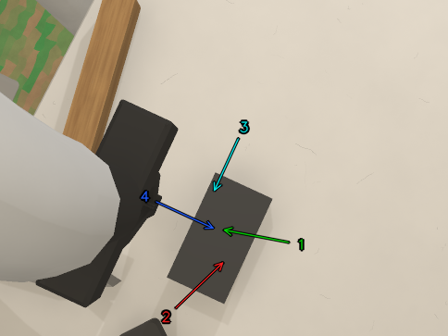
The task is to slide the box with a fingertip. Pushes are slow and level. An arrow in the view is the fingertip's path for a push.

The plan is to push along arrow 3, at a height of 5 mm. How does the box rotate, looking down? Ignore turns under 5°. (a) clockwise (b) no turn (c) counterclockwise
c
